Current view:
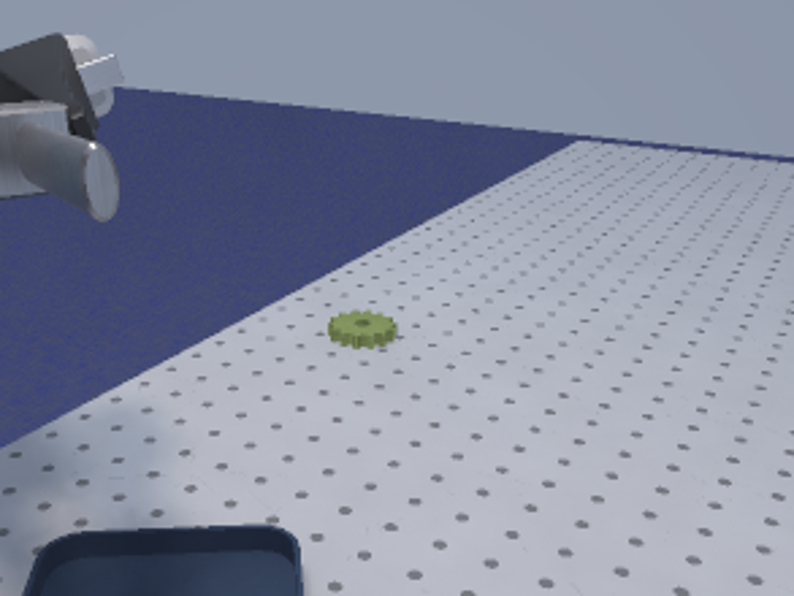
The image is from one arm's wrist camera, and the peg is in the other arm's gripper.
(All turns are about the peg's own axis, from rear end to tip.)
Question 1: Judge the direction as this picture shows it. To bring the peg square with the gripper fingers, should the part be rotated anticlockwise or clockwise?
anticlockwise

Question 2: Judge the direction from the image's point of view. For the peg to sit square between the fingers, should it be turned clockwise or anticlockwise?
anticlockwise

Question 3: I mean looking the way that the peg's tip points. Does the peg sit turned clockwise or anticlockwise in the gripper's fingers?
anticlockwise

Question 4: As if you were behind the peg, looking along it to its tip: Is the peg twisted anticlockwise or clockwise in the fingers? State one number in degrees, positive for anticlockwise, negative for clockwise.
15
